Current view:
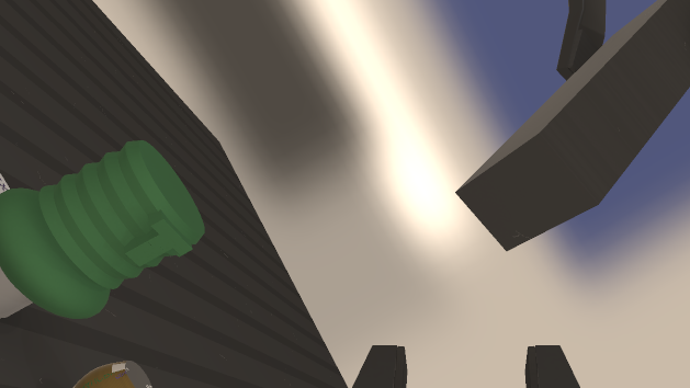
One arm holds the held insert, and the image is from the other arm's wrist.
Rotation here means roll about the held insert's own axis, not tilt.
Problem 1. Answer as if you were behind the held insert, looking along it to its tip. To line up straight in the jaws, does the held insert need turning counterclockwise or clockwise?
Counterclockwise

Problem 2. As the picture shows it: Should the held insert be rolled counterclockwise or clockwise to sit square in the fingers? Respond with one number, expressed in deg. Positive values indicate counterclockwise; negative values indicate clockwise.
-24

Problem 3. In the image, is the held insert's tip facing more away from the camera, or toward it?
Toward
